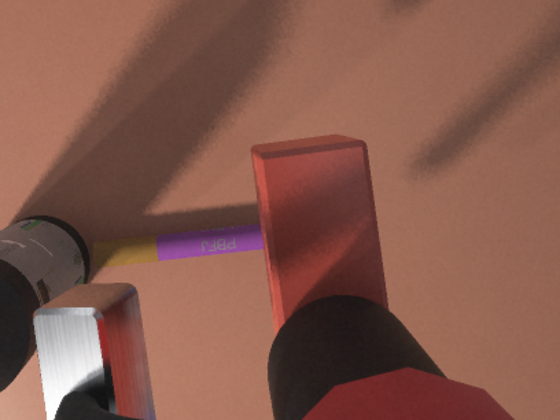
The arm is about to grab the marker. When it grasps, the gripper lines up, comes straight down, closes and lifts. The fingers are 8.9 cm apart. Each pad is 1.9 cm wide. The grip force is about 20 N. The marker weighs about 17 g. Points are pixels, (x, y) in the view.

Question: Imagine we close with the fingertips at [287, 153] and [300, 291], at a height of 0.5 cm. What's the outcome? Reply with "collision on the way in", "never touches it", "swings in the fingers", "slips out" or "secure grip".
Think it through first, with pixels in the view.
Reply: Way in: clear.
The fingers overlap it by 1.1 cm from their tips.
Width at the pads: 1.6 cm
Once gripped, the pads press on it head-on.
Weight: about 17 g
Center of mass: [205, 242], 5.8 cm horizontally from the middle of where it's gripped
The pads can hold that.
Answer: secure grip
